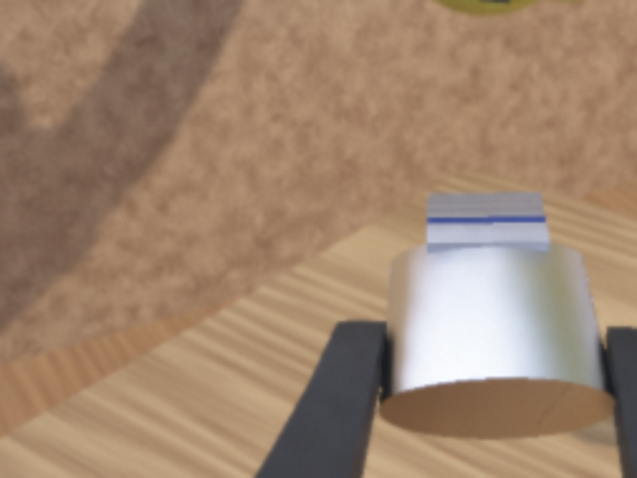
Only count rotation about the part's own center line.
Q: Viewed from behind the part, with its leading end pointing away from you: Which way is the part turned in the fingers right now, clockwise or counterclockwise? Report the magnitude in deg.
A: 1 degree counterclockwise

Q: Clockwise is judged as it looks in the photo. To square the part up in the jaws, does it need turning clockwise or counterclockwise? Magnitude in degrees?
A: 1 degree clockwise
